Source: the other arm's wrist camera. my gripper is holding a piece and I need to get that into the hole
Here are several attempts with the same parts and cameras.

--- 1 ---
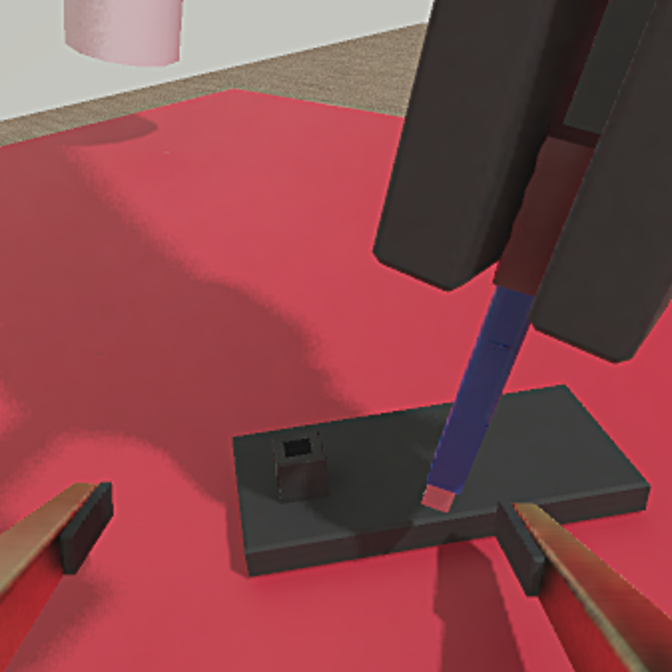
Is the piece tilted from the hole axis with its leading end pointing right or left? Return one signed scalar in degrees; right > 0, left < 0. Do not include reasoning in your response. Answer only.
-15.7
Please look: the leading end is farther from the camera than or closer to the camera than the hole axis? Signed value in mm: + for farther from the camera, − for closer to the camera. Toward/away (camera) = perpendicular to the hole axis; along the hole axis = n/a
-18.3
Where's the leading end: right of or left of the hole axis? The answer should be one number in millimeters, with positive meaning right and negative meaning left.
+23.2
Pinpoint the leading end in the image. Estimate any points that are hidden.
(436, 500)
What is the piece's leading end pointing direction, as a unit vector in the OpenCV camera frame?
[-0.17, 0.77, 0.62]

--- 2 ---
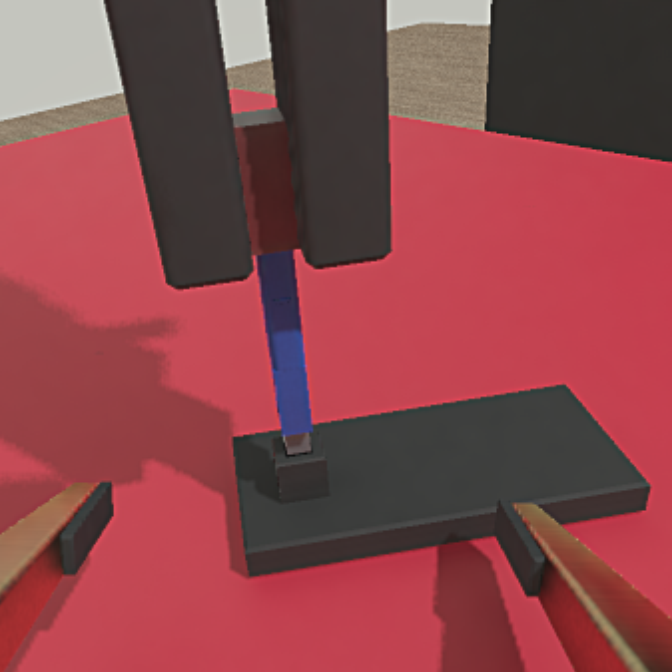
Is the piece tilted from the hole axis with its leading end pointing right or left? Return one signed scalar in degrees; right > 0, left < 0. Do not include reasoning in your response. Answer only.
0.0
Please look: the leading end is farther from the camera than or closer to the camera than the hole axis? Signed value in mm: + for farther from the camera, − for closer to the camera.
0.0
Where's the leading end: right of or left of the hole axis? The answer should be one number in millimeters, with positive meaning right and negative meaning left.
0.0
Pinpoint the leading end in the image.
(297, 446)
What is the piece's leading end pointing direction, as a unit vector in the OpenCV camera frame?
[0.10, 0.79, 0.61]

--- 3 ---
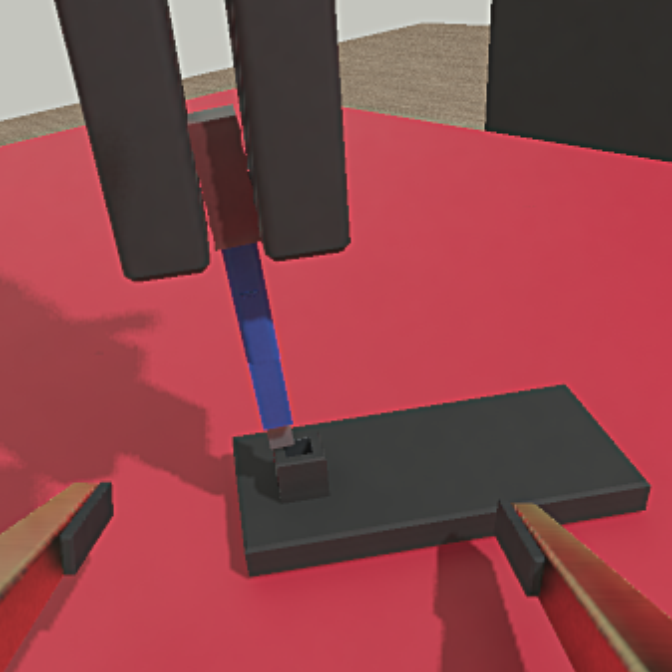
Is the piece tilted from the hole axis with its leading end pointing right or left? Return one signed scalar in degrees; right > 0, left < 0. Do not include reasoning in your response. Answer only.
+3.6
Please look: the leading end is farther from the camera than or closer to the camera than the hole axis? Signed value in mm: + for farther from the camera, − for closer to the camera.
+1.6
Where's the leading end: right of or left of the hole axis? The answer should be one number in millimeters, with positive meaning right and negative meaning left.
-2.9
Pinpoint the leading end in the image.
(281, 441)
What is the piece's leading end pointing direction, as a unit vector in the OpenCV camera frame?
[0.16, 0.80, 0.58]

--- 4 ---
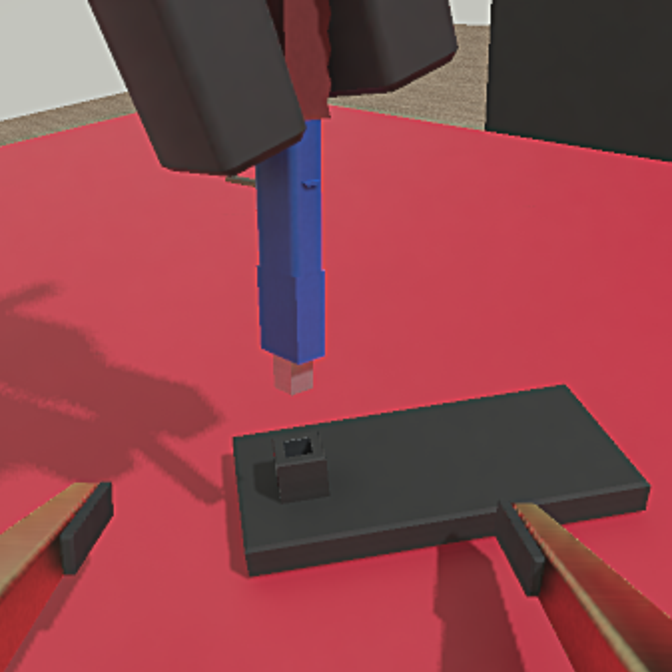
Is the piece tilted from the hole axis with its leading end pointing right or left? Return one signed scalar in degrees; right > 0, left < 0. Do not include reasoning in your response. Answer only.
-4.9
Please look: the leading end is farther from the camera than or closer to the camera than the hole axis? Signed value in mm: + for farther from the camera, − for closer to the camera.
-9.7
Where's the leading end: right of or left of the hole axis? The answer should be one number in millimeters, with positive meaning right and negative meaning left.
+0.5
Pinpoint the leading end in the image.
(293, 388)
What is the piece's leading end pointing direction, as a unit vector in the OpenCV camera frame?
[0.02, 0.87, 0.50]

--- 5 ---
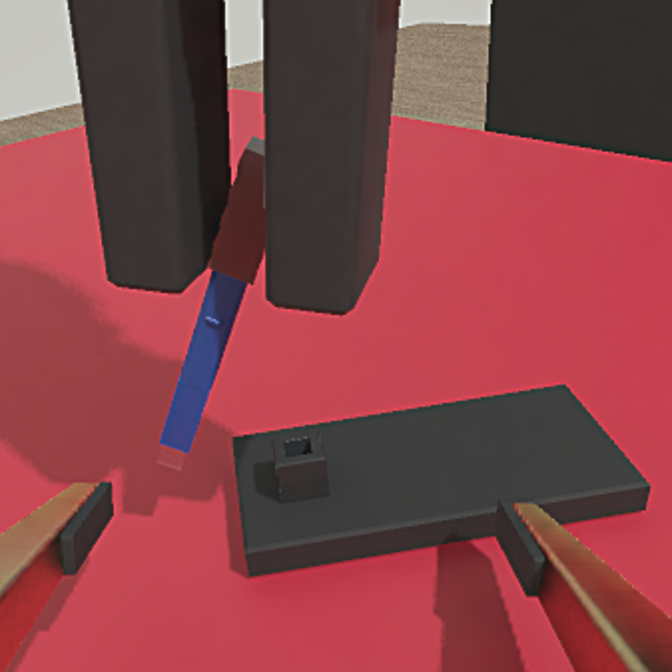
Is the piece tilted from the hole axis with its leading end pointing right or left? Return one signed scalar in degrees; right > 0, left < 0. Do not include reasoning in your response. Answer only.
-25.8
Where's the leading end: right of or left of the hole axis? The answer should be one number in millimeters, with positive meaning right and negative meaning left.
-23.3
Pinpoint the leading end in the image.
(170, 460)
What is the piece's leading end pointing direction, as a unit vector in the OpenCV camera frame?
[-0.35, 0.76, 0.55]

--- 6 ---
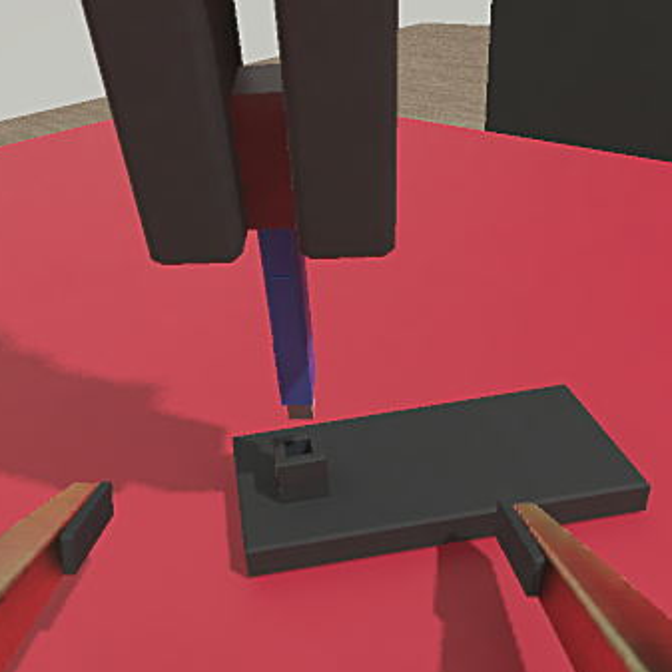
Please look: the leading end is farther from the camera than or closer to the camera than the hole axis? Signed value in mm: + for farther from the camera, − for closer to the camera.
+0.4
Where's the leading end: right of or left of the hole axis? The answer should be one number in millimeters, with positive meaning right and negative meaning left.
+1.5
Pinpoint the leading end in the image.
(301, 411)
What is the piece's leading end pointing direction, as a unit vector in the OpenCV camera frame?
[0.09, 0.67, 0.74]

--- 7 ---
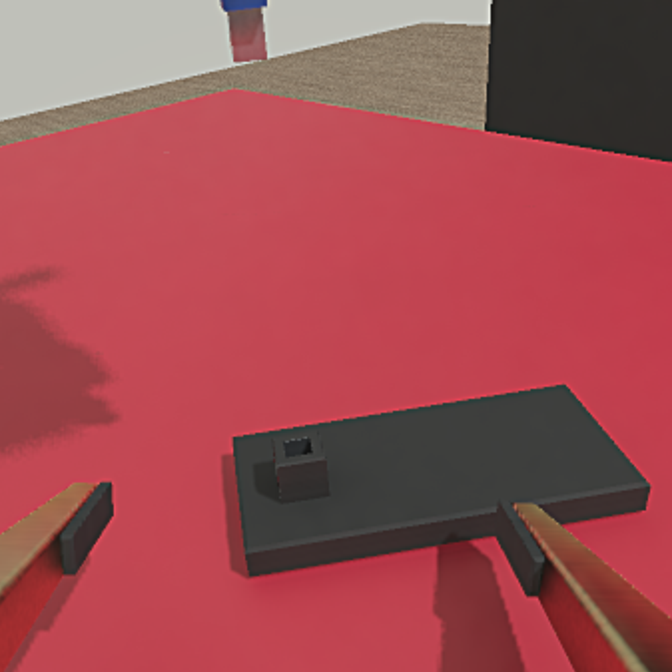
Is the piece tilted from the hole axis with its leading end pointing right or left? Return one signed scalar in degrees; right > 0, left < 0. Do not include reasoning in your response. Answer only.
-0.2
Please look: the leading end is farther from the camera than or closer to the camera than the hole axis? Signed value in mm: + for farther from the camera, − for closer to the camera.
+0.3
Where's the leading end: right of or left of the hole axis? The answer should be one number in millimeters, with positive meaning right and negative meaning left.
0.0
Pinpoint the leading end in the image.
(249, 58)
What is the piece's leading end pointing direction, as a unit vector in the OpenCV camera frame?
[0.09, 0.79, 0.60]

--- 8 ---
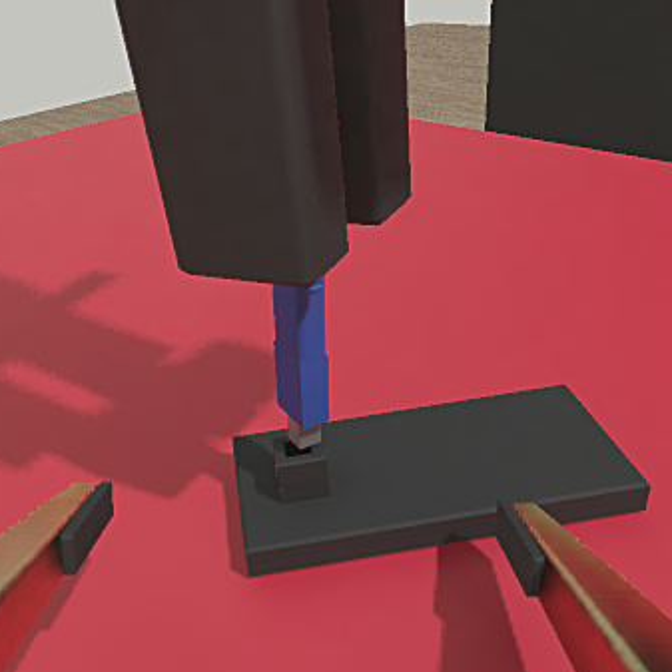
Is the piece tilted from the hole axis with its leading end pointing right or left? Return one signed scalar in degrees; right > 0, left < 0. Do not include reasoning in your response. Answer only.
-3.4
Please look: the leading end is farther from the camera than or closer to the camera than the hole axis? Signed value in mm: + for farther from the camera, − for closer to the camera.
+0.1
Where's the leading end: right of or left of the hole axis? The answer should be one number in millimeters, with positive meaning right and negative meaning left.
+1.4
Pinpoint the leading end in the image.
(304, 440)
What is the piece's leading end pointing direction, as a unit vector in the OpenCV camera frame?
[0.04, 0.80, 0.60]
